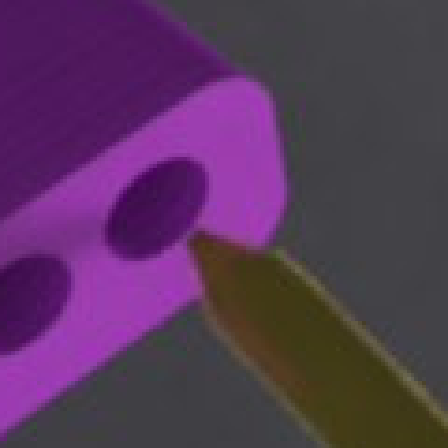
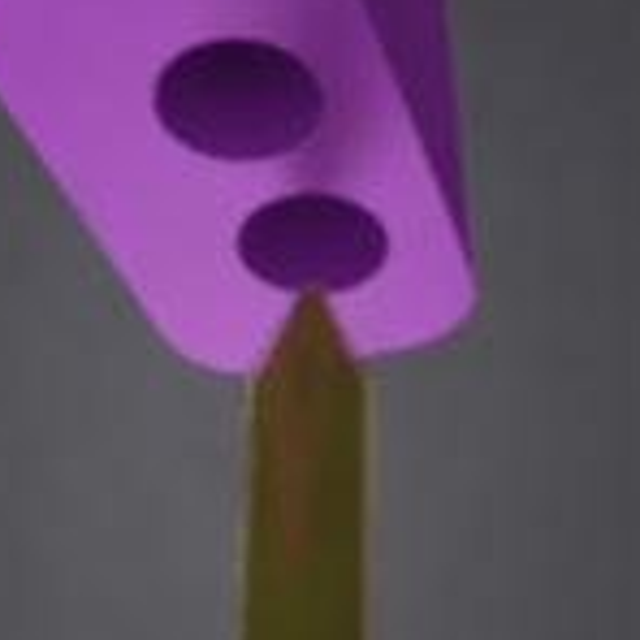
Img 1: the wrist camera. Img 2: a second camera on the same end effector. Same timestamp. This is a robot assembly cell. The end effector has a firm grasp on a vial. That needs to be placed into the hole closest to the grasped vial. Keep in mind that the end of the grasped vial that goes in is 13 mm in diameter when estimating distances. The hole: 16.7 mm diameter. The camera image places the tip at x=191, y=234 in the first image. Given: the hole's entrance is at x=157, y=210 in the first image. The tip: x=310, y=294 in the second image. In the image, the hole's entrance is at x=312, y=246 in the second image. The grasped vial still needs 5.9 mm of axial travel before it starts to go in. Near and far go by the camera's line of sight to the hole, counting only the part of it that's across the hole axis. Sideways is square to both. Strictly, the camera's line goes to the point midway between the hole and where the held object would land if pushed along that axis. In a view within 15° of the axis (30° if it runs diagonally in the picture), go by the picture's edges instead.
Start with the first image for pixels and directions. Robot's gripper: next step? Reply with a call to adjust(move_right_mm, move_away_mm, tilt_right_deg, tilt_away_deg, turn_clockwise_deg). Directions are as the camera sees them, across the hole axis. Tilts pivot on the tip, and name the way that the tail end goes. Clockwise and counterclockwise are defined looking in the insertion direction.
adjust(-0.8, -0.9, 0, 0, 0)
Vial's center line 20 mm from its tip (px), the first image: x=290, y=334
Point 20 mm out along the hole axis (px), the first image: x=253, y=305
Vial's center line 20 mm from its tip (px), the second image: x=308, y=448
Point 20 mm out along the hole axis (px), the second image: x=311, y=394
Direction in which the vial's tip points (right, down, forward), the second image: [0.10, -0.89, 0.45]
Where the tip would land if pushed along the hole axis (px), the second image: x=311, y=253
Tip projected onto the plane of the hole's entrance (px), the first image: x=164, y=208
